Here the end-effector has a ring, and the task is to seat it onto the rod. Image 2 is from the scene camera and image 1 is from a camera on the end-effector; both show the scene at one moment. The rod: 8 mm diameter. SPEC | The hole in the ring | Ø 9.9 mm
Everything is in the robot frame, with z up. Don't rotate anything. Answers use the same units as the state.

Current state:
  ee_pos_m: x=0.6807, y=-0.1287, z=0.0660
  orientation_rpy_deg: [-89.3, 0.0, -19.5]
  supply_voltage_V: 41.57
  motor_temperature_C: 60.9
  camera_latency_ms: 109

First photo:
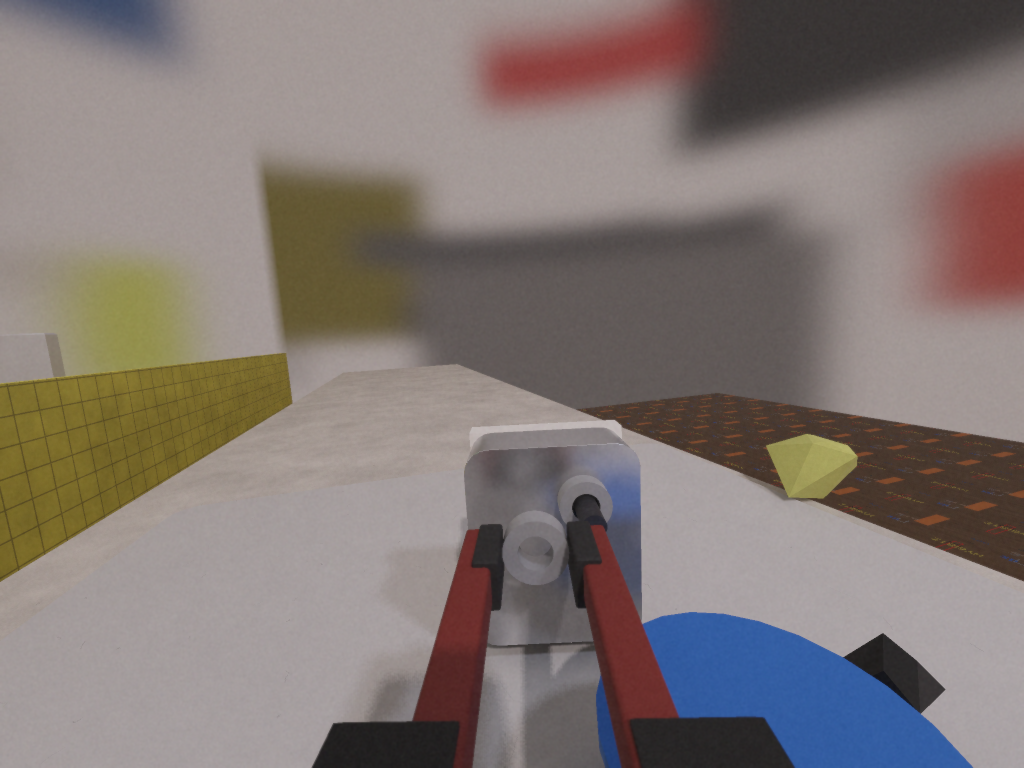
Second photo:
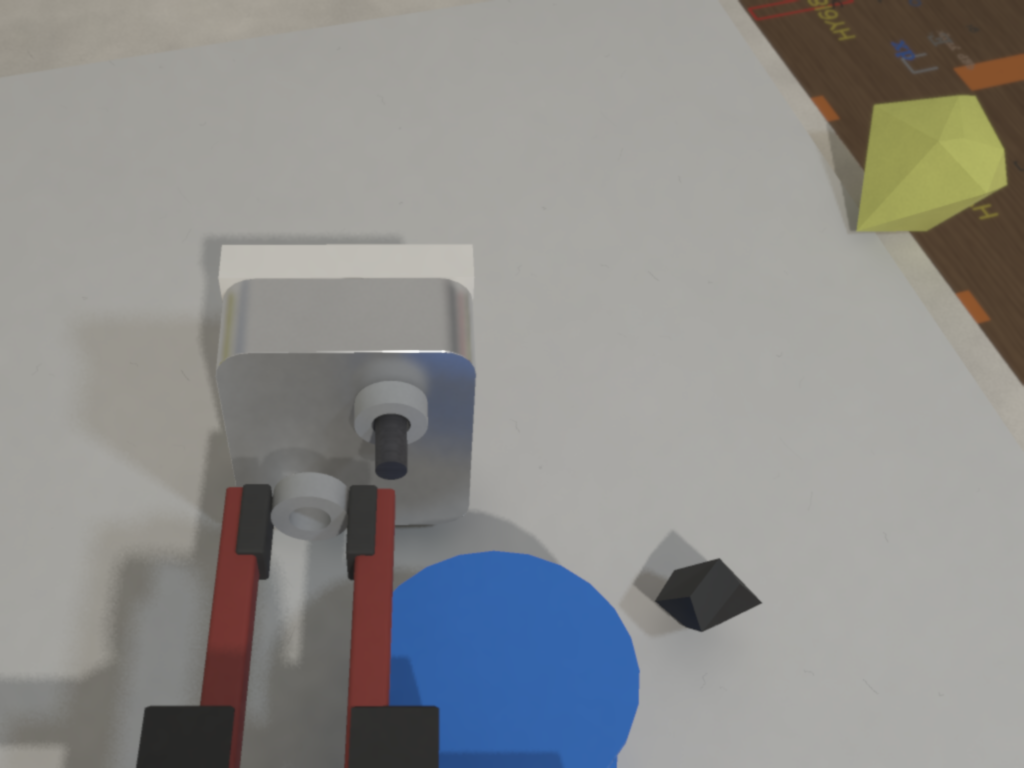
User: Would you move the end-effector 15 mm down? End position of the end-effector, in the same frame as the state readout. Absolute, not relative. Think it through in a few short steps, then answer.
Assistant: Now at x=0.6807, y=-0.1287, z=0.0660
Move by x=0.0000, y=0.0000, z=-0.0150
x: 0.6807 + 0.0000 = 0.6807
y: -0.1287 + 0.0000 = -0.1287
z: 0.0660 - 0.0150 = 0.0510
=> x=0.6807, y=-0.1287, z=0.0510
